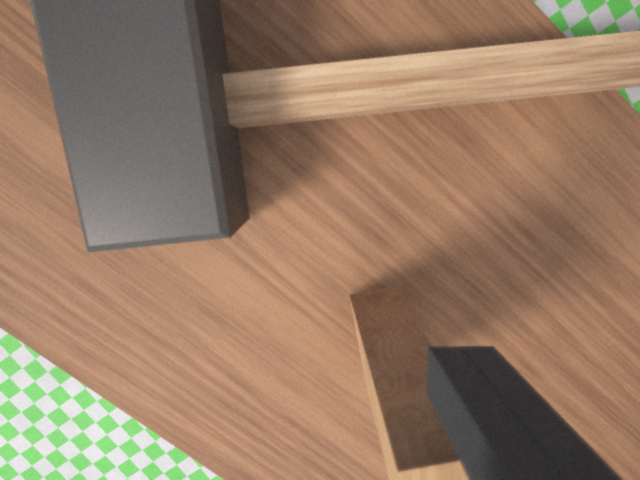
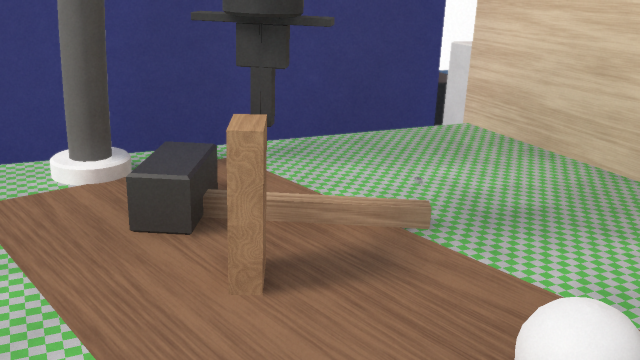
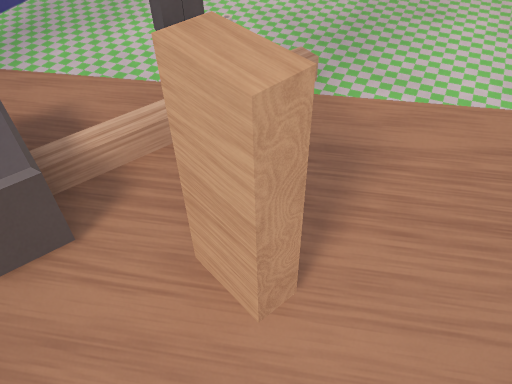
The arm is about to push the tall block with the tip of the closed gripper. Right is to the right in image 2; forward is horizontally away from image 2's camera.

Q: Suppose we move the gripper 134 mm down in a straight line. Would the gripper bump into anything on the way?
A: Yes.
